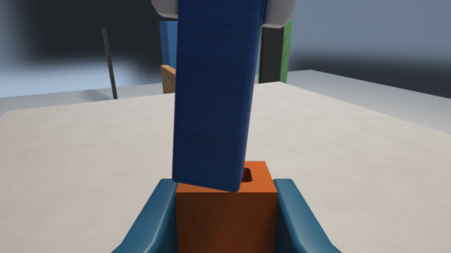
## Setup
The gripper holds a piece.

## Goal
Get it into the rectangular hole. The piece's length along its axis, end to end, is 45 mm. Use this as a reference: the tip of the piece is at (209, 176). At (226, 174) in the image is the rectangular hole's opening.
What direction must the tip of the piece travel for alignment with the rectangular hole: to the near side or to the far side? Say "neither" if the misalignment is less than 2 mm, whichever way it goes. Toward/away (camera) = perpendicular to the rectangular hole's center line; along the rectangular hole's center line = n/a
Far side
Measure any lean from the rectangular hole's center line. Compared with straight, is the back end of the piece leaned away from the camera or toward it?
Toward the camera
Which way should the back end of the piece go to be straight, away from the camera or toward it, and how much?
Away from the camera, 2.1 degrees.
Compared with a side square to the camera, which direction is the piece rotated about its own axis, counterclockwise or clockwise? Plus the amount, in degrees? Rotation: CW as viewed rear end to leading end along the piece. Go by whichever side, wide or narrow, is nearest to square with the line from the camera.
Clockwise, 12.3 degrees
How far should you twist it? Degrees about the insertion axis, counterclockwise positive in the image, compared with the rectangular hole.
+10.5
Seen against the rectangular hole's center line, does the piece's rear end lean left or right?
Right
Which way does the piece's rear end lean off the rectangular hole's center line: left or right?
Right
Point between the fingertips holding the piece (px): (221, 21)
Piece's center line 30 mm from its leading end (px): (219, 51)
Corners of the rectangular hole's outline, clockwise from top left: (202, 167), (249, 167), (253, 182), (199, 182)
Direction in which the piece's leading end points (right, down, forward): [-0.09, 0.96, 0.27]
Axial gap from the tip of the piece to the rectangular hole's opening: 8.5 mm
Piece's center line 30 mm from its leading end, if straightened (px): (206, 50)
